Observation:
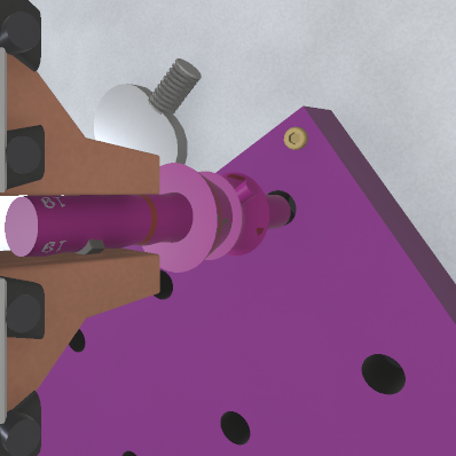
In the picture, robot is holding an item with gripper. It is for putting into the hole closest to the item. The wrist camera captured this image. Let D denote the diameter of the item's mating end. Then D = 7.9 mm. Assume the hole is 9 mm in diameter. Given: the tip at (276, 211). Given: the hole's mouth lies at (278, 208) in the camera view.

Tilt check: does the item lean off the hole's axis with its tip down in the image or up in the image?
down

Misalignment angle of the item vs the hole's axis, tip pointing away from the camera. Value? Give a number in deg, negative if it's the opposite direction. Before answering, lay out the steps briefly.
If it were straight, the item would be seen about 25° from end-on
It's seen about 31° from end-on
Its tail end leans 31 - 25 = 6° away from the camera, so its tip points towards the camera
So: -6

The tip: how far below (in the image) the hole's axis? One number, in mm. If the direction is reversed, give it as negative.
+0.5

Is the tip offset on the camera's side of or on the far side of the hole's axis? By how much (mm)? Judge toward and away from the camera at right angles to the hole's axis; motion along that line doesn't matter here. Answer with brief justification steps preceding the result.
Tip at (276, 211), hole at (278, 208)
Gap along the axis ≈ 7.1 mm
Pushed straight in, it lands at (288, 208)
Its miss has a component of 9.5 px towards the camera
Scale that way ≈ 3.88 px/mm
Offset = 9.5 / 3.88 = 2.4 mm
So: camera's side, 2.4 mm
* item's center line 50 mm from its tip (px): (117, 220)
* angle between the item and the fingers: 7 deg
